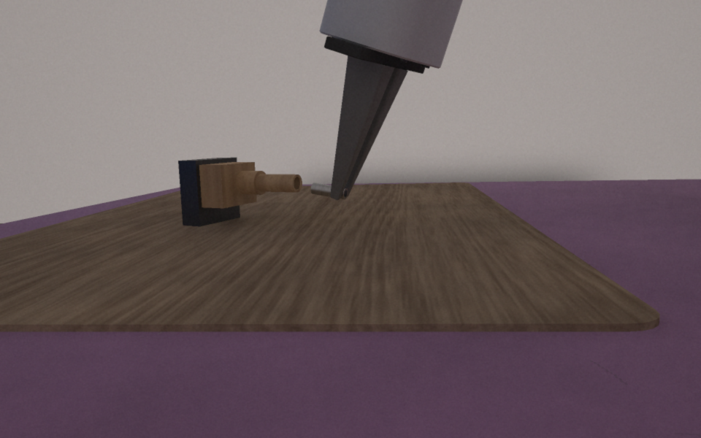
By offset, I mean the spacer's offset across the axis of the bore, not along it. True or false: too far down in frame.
True
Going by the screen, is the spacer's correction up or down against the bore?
The correction is up on the screen.
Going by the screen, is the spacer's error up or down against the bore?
The error is down on the screen.
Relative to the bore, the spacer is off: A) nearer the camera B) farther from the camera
B
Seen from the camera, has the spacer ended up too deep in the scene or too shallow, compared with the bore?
Too deep
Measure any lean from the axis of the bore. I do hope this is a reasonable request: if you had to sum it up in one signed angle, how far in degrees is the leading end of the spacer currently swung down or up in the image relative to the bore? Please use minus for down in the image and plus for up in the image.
+8°
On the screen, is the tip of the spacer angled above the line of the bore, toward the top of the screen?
Yes
